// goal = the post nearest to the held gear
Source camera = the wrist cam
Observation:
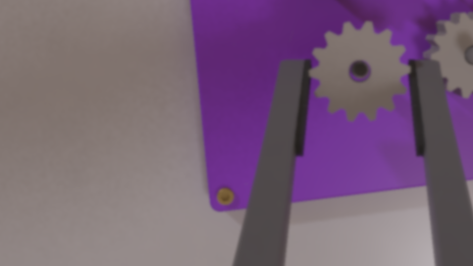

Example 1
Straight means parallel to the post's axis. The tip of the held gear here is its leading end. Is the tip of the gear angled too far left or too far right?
Too far right

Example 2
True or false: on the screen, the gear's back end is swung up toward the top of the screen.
True
